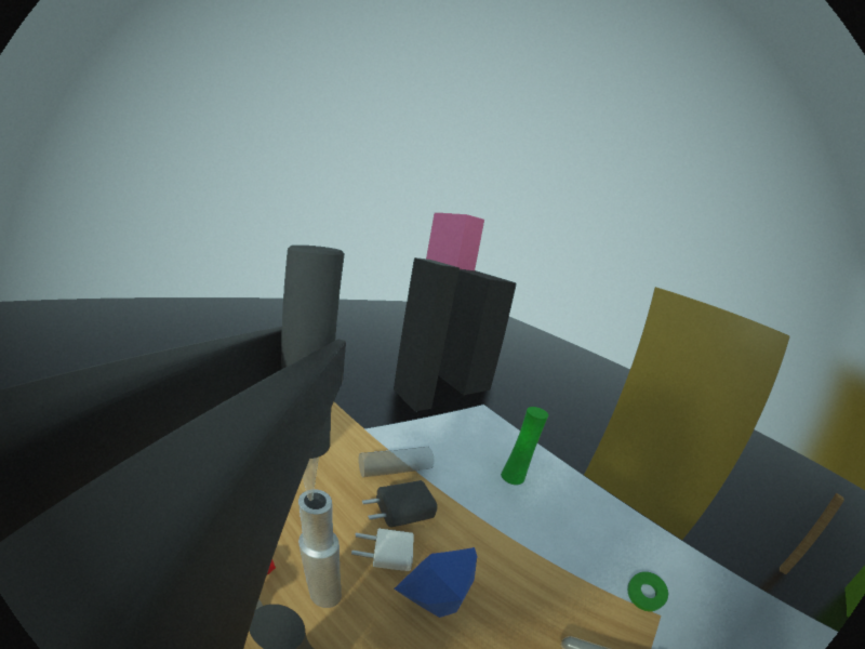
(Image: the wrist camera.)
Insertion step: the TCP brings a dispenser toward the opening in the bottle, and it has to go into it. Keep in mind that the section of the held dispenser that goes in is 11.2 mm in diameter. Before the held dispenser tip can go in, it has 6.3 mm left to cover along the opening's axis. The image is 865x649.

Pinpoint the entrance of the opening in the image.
[315, 500]
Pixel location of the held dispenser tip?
[310, 498]
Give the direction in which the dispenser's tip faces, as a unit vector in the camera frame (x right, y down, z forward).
[-0.17, 0.95, 0.26]
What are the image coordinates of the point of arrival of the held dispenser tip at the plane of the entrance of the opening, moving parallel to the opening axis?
[311, 507]
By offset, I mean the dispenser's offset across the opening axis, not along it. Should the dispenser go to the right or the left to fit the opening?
It should go to the right.
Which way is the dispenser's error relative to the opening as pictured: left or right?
Left
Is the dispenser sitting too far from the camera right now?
No
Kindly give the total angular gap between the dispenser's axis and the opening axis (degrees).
0 degrees
